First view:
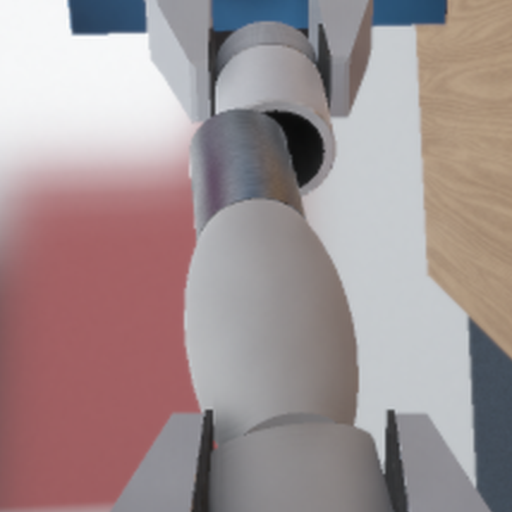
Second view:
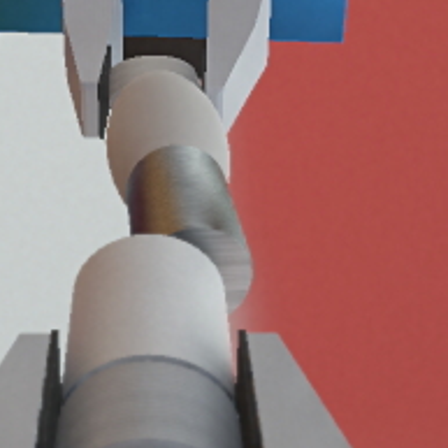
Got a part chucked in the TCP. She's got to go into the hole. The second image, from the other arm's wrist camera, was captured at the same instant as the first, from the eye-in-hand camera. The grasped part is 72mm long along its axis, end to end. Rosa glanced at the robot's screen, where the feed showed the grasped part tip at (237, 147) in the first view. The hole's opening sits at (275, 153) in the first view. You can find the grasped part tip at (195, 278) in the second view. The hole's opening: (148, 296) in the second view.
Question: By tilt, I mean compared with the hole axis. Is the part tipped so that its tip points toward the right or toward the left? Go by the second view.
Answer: Its tip points toward the right.
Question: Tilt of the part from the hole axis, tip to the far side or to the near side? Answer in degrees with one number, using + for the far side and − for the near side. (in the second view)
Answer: -4
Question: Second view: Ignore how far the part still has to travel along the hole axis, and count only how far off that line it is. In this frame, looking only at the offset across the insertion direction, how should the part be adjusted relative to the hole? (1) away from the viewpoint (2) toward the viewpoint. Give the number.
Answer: 1
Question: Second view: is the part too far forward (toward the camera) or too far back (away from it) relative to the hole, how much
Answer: too far forward, 1.8 mm
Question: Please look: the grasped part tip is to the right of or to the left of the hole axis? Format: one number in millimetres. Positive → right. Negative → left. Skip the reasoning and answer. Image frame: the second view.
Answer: 6.4
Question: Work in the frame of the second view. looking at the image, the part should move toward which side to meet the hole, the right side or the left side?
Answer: the left side
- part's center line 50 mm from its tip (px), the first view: (279, 388)
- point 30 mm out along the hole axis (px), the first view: (287, 265)
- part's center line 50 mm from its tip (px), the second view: (161, 121)
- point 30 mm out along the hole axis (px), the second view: (148, 173)
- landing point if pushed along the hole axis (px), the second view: (195, 283)
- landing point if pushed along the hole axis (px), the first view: (237, 144)
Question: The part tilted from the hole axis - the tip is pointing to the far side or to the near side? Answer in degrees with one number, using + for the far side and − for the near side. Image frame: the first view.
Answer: -5
